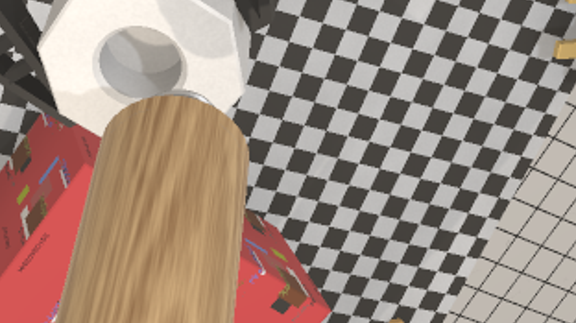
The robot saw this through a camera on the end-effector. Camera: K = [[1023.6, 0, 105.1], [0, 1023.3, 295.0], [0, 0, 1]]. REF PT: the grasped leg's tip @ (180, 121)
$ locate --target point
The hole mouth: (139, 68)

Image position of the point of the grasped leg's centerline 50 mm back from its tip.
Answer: (145, 319)
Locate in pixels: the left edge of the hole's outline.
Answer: (98, 60)
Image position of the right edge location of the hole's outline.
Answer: (180, 76)
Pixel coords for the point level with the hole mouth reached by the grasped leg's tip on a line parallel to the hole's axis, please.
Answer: (188, 75)
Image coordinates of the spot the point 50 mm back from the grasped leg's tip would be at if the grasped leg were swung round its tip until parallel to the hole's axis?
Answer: (145, 319)
